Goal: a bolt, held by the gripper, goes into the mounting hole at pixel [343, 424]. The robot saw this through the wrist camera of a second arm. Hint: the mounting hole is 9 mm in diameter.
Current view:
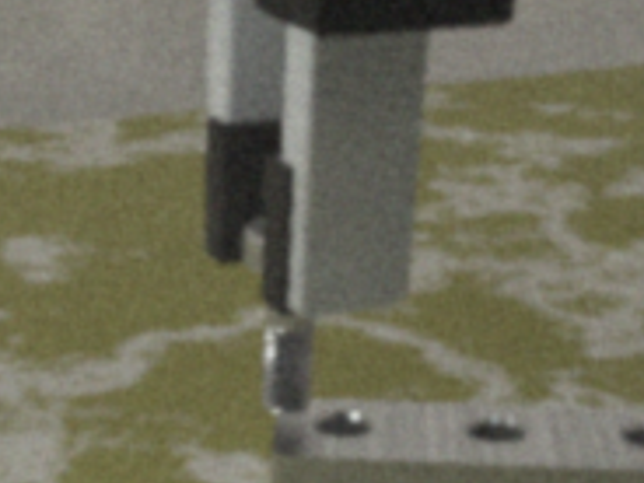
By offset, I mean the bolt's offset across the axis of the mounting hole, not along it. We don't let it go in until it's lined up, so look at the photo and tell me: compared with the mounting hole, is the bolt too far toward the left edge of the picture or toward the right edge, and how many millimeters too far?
Toward the left edge, 9 mm

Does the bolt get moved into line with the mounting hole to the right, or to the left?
right
